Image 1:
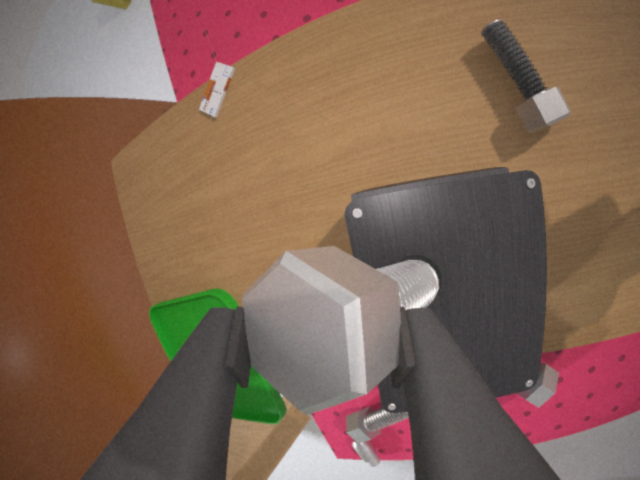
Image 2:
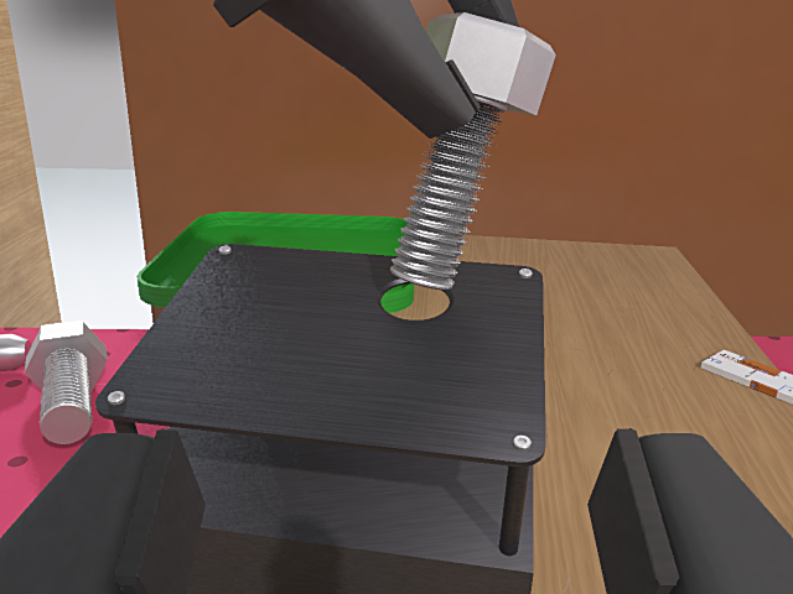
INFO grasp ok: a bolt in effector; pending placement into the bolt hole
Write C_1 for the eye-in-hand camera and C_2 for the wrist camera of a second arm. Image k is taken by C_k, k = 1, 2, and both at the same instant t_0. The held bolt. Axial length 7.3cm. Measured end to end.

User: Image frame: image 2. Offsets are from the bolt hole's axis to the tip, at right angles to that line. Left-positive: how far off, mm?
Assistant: -2 mm

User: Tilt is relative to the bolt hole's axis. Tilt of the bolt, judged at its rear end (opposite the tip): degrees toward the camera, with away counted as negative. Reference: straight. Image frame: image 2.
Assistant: -21°

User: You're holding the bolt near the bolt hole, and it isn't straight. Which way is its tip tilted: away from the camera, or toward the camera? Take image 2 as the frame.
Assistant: toward

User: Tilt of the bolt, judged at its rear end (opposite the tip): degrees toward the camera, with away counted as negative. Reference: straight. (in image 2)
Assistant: -21°

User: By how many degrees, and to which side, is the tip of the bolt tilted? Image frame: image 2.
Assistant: 15° to the left

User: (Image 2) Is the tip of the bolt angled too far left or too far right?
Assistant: Too far left
